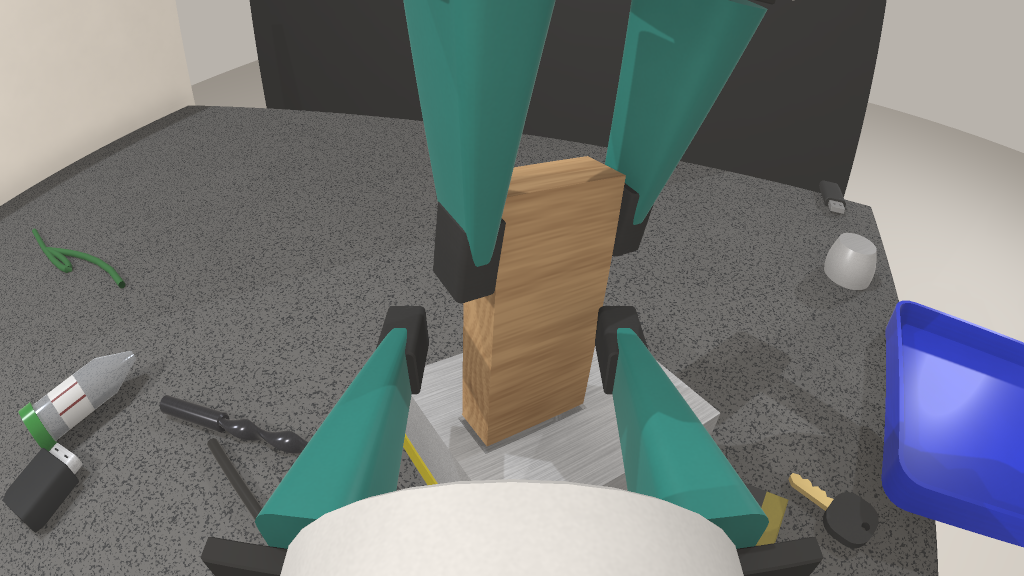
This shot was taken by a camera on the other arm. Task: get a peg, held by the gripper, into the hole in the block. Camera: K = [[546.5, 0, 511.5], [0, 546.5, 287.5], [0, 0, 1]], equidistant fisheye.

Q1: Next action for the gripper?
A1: It's lined up and straight, so push it straight in.
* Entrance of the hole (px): x=523, y=413
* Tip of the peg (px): x=524, y=409
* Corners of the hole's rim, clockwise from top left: x=461, y=418, x=555, y=380, x=583, y=407, x=486, y=450
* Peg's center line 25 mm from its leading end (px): x=530, y=353
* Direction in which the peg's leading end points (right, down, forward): [-0.06, 0.84, 0.54]
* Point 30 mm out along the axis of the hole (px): x=531, y=345
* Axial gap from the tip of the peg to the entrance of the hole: 1.9 mm
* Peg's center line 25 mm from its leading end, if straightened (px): x=530, y=353
